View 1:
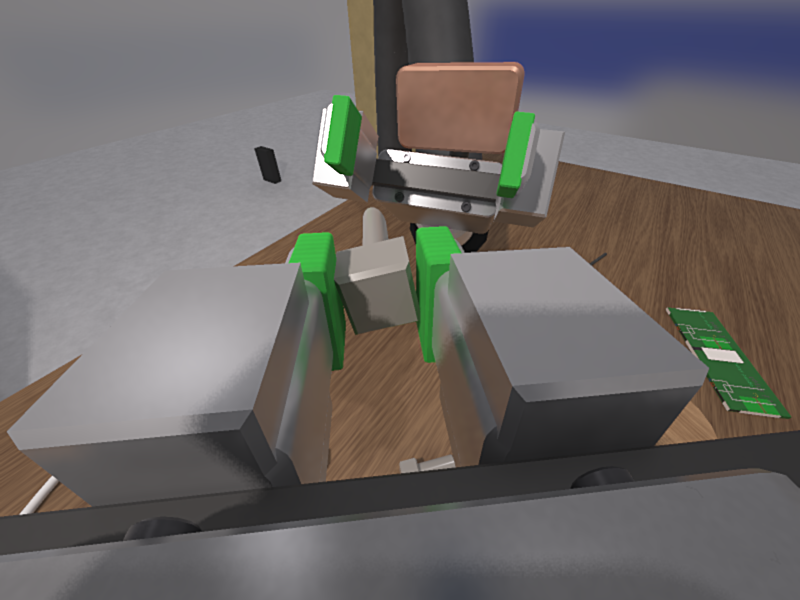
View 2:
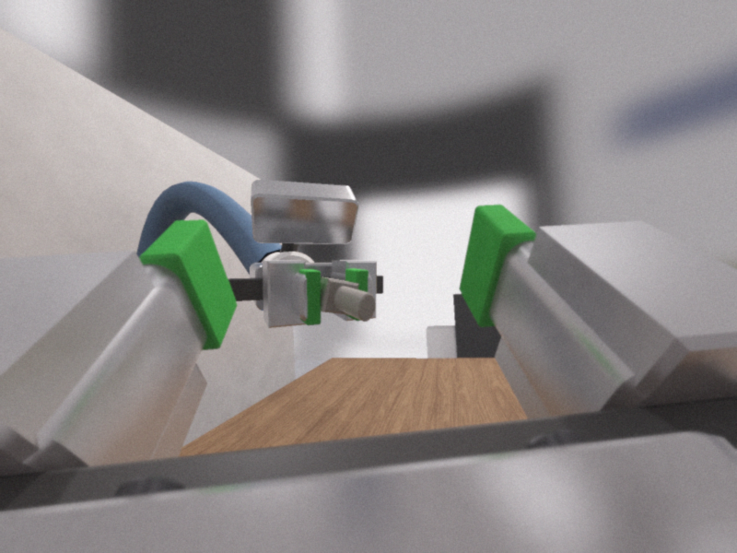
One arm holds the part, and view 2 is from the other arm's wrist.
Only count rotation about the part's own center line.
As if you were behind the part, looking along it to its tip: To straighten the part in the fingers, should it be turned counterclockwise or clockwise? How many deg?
clockwise, 10.9°
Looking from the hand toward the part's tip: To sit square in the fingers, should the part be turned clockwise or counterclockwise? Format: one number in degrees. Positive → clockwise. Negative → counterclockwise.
10.9
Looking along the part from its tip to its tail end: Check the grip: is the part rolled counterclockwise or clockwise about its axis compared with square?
clockwise
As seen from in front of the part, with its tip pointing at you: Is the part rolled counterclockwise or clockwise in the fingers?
clockwise
